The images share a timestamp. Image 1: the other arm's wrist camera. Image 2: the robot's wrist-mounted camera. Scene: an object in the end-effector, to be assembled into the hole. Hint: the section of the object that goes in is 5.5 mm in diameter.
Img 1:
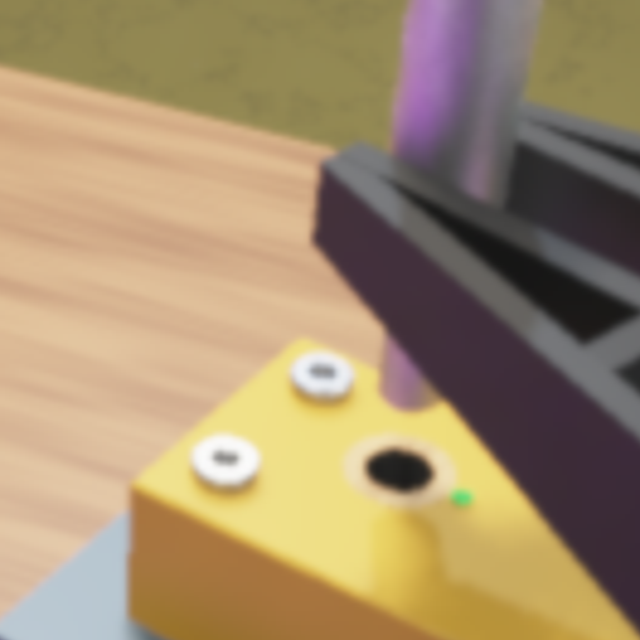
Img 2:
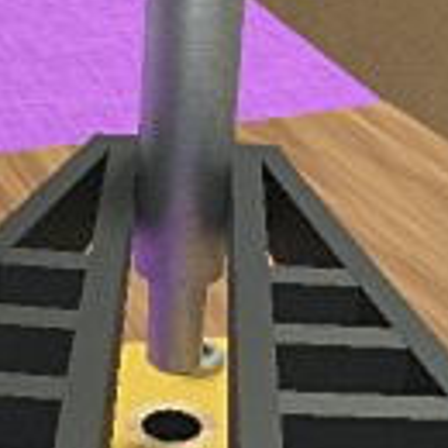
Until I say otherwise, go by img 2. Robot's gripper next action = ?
It's lined up and straight, so slide it straight in.
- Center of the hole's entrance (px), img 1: (399, 470)
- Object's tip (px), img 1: (409, 399)
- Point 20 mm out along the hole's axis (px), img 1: (434, 261)
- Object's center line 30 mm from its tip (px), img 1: (467, 45)
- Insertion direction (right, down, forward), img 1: [-0.04, 0.71, 0.70]
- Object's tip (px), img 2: (173, 364)
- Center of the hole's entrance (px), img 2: (171, 426)
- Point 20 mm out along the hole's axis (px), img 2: (181, 249)
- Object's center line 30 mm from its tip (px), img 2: (190, 78)
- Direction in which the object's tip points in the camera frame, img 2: [-0.10, 0.96, 0.25]
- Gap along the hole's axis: 7 mm
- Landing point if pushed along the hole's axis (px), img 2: (170, 425)
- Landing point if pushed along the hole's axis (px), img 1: (397, 470)

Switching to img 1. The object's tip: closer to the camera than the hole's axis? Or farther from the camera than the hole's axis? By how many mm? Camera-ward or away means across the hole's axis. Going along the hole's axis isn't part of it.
0 mm

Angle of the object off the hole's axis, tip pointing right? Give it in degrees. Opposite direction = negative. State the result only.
0
